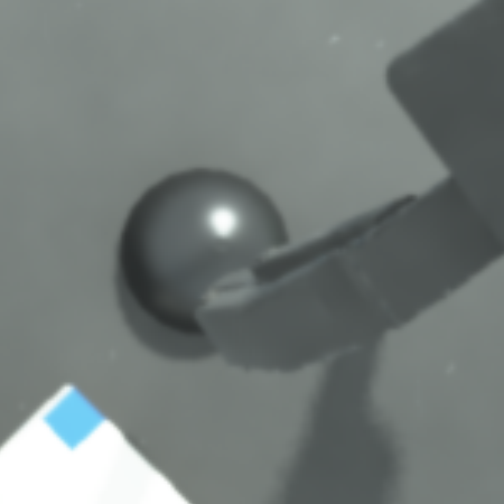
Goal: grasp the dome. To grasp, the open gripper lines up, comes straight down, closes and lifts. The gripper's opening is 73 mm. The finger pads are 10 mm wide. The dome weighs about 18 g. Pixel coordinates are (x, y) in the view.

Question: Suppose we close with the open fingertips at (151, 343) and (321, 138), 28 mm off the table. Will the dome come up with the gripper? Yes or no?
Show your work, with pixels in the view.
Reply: Way in: clear.
Between the pads: nothing. They close 4 mm short of it.
Answer: No
